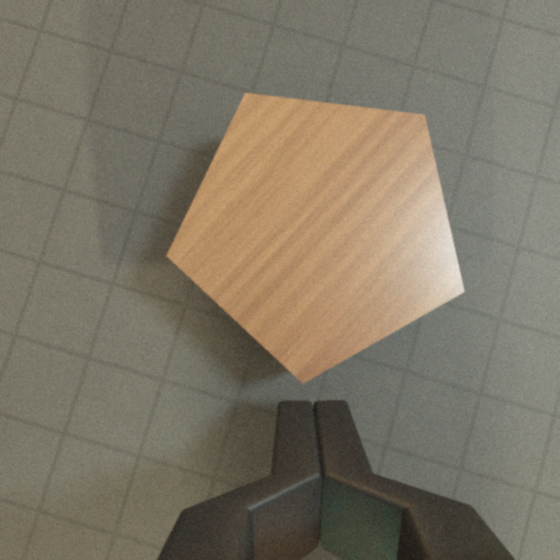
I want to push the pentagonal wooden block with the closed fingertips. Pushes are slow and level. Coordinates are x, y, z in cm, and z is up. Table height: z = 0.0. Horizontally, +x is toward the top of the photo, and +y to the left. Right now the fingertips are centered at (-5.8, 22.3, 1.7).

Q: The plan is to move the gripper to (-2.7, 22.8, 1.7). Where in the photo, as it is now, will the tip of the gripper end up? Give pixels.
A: (294, 323)

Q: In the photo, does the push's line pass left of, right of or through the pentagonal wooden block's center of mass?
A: Left of it

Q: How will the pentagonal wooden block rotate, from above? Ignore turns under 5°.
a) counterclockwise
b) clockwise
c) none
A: b

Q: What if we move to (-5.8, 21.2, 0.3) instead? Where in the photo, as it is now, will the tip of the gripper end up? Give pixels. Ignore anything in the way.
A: (346, 423)
